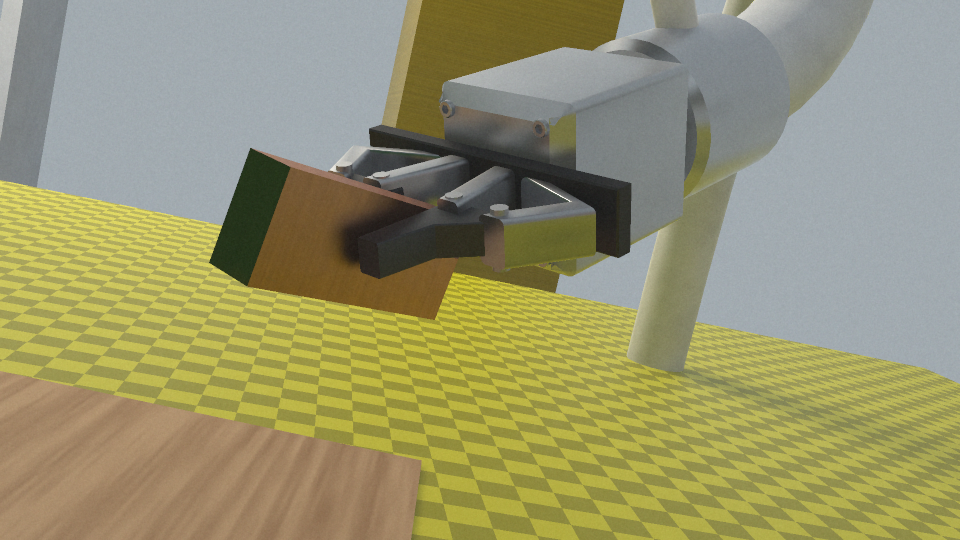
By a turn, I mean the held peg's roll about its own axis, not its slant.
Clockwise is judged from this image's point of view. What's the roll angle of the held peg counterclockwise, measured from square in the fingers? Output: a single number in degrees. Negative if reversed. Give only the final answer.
-6
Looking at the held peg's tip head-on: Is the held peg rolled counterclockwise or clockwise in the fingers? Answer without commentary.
clockwise
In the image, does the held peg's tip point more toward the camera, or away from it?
toward
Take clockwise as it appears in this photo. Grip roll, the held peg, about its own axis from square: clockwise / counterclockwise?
clockwise
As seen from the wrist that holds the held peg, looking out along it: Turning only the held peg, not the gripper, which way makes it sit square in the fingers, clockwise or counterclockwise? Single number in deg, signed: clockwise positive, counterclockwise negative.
6
